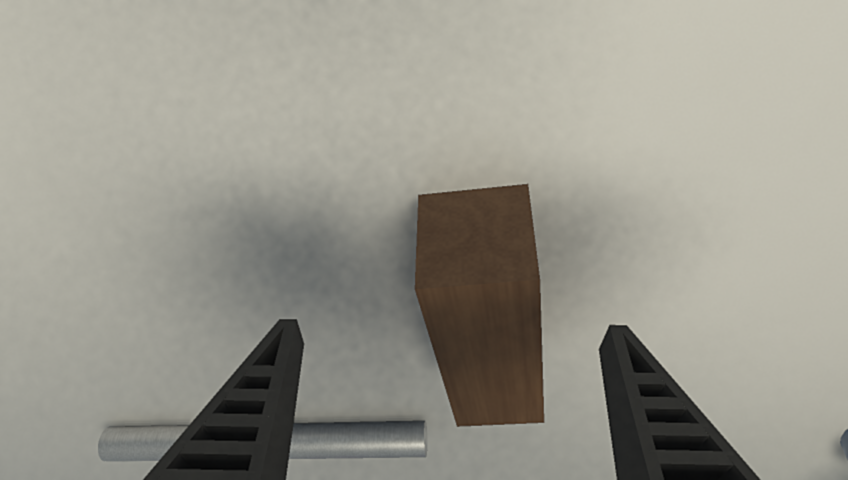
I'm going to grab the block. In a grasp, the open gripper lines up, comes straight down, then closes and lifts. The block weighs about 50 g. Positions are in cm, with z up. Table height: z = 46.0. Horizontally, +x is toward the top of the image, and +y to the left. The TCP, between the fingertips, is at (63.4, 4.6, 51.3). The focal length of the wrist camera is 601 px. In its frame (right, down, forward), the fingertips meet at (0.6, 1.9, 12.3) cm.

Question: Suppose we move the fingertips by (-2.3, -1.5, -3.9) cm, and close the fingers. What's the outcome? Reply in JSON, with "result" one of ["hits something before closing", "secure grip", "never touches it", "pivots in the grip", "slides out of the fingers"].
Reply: {"result": "secure grip"}

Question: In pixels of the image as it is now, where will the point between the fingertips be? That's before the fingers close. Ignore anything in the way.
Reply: (503, 255)

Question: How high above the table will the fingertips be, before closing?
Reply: 1.4 cm
